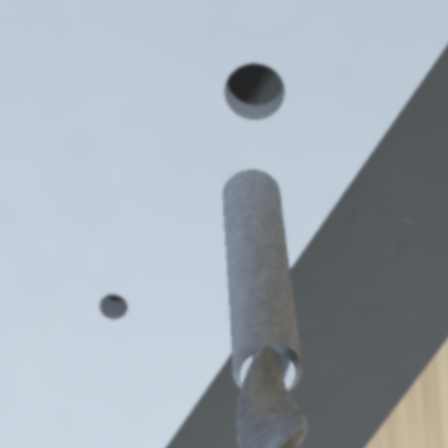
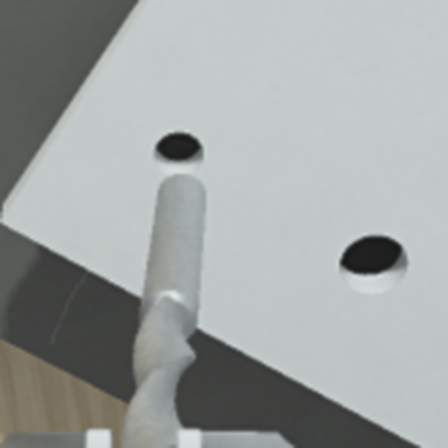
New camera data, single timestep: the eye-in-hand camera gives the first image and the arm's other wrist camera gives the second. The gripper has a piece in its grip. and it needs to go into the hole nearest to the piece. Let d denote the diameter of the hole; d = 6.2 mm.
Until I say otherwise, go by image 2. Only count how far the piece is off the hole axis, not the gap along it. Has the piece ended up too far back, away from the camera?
No

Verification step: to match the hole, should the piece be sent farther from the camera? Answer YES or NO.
YES

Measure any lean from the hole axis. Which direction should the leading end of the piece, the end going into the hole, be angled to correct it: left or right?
left

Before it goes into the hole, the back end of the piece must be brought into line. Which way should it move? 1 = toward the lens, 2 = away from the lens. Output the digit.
2
